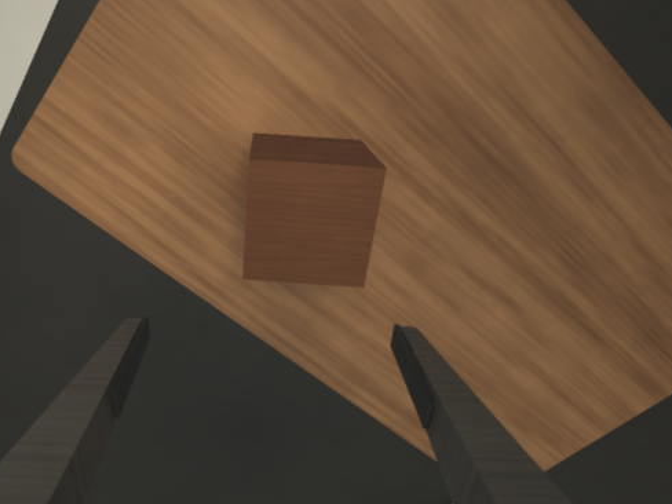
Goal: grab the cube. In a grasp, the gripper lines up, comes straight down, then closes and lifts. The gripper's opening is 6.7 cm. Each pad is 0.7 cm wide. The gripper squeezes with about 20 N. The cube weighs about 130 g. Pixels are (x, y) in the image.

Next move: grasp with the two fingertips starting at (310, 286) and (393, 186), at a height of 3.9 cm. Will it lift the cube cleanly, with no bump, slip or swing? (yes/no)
no
